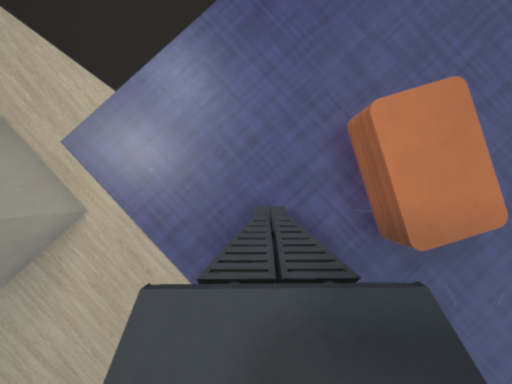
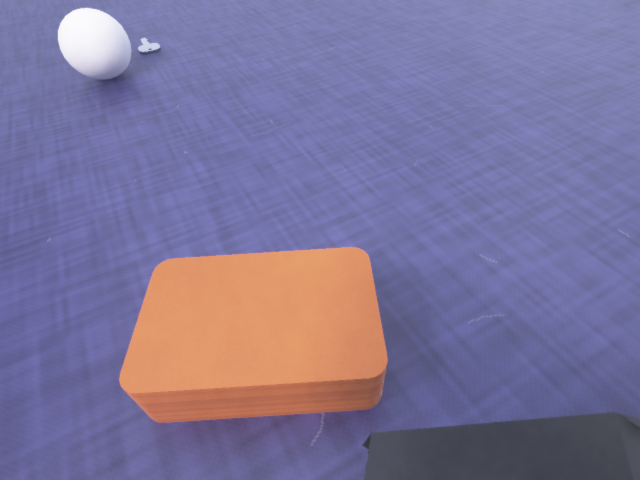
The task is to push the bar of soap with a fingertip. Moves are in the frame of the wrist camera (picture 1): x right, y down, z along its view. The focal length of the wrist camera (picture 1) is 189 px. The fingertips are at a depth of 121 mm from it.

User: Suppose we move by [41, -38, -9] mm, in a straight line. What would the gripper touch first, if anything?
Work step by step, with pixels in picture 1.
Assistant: Path of the gripper's tip: [269, 209] to [341, 146]
Height above the table: 13 mm to 23 mm
Nothing is in the way.
Answer: Nothing
